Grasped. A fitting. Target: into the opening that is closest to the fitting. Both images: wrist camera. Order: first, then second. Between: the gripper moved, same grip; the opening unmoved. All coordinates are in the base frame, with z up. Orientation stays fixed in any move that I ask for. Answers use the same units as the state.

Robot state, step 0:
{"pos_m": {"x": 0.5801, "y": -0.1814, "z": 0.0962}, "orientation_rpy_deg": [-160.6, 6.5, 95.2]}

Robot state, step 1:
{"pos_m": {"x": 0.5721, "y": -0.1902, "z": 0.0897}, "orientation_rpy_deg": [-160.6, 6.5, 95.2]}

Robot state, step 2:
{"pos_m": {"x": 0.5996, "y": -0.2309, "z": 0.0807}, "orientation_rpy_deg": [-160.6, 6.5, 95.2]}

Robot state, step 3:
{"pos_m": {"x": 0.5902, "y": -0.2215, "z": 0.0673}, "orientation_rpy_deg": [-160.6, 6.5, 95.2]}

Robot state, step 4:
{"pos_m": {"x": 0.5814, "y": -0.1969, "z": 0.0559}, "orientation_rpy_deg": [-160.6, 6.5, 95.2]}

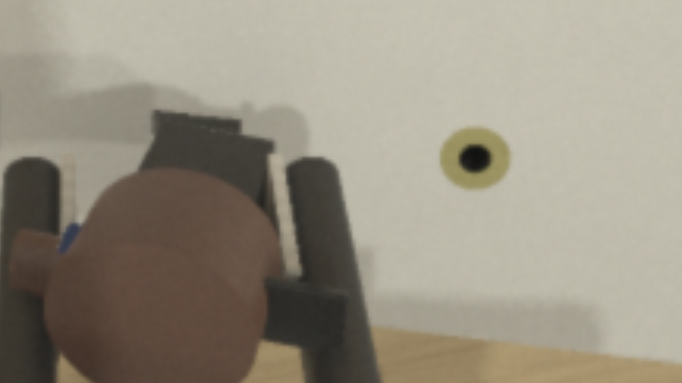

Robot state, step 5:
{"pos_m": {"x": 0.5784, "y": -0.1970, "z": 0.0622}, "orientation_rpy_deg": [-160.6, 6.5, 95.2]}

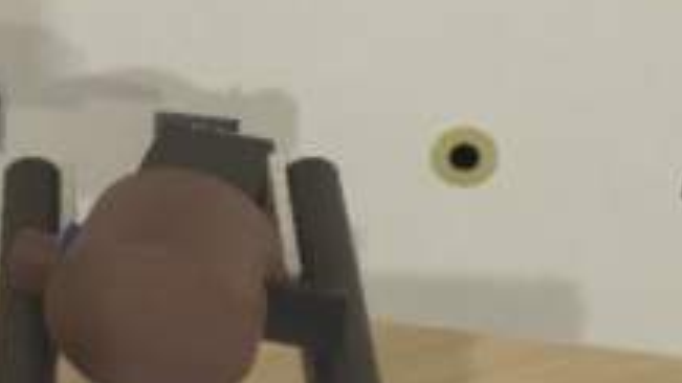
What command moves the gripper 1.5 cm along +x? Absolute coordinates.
{"x": 0.5934, "y": -0.1970, "z": 0.0622}
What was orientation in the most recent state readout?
[-160.6, 6.5, 95.2]
